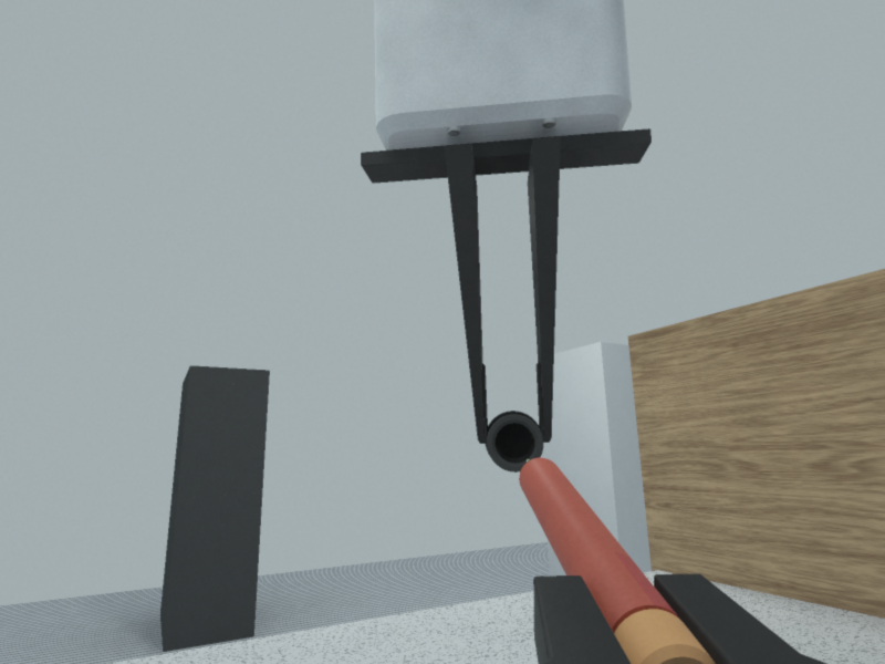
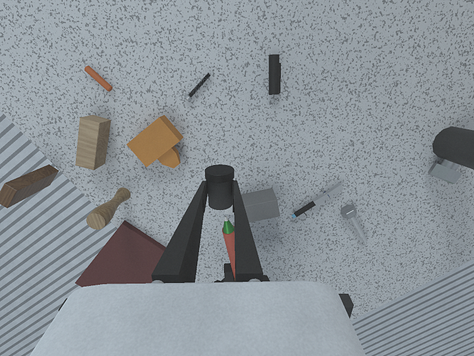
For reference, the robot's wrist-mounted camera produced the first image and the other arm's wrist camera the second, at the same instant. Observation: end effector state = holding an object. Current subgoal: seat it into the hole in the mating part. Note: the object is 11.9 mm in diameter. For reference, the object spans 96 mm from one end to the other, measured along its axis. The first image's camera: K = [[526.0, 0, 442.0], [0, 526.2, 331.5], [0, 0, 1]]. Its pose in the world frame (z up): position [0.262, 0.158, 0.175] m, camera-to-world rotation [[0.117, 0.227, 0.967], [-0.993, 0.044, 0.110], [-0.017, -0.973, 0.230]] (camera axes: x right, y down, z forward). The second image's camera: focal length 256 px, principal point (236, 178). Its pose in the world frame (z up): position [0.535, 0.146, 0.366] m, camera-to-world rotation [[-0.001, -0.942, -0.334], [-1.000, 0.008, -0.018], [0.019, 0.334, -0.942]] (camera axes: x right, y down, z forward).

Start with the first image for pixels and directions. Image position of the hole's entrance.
(514, 443)

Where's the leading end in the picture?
(528, 460)

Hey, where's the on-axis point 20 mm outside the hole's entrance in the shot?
(516, 446)

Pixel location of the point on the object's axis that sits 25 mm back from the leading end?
(547, 490)

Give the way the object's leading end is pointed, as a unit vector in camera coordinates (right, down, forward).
[-0.04, -0.06, 1.00]

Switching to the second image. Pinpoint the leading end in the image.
(225, 216)

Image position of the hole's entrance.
(220, 204)

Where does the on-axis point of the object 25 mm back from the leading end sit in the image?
(230, 236)

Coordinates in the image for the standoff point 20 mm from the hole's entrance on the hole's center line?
(221, 225)

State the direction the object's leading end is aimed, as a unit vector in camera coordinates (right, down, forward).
[-0.14, -0.79, -0.59]

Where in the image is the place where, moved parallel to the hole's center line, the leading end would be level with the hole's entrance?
(225, 201)

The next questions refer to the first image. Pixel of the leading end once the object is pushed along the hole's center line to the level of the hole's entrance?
(526, 457)

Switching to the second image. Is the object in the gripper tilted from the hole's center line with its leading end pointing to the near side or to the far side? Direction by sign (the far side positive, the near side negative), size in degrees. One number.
-13

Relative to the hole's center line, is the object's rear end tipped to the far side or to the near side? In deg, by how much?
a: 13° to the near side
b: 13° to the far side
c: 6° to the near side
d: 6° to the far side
b

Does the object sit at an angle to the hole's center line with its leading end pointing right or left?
left

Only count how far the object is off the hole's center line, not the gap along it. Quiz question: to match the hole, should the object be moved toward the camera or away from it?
Toward it

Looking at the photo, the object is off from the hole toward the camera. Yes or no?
No

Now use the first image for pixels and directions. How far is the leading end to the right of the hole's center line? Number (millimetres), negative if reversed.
3.8

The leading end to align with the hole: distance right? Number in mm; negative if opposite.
-3.8
